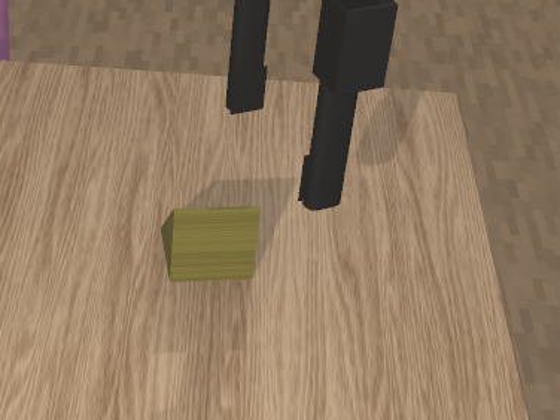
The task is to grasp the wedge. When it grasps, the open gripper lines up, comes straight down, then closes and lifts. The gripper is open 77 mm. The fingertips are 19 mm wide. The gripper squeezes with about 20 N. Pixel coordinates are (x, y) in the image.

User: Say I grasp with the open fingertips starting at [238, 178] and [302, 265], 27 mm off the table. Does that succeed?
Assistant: No.
